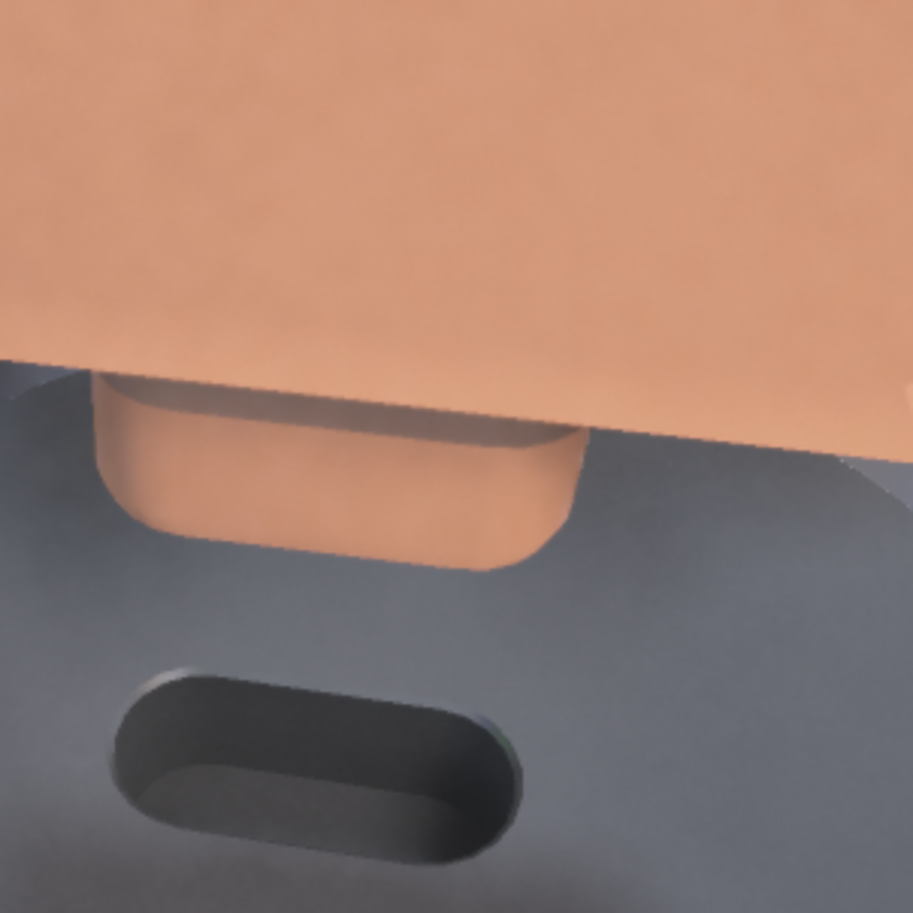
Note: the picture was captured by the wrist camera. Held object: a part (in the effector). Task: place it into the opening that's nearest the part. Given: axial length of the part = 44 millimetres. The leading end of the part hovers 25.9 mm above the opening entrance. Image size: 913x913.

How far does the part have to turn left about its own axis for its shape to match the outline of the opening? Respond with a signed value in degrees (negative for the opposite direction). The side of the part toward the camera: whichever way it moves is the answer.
2.1

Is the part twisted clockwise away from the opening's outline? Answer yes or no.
No

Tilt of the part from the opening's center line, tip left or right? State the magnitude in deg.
1.7° left

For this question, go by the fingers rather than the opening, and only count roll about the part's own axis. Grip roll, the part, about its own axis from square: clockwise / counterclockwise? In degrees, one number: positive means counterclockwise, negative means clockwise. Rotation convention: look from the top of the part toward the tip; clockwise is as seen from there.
-3.9

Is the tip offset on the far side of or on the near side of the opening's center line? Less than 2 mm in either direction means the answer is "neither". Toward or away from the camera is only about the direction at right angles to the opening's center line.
Far side

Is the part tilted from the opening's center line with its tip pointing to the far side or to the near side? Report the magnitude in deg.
10.4° to the near side

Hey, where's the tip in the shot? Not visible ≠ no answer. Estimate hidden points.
(331, 490)

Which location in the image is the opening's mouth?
(313, 763)

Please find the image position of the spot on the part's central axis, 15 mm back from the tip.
(354, 249)

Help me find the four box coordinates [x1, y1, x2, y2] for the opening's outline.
[113, 673, 515, 858]

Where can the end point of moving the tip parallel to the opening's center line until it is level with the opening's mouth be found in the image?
(316, 732)

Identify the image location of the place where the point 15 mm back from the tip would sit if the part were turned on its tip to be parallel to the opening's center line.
(343, 285)
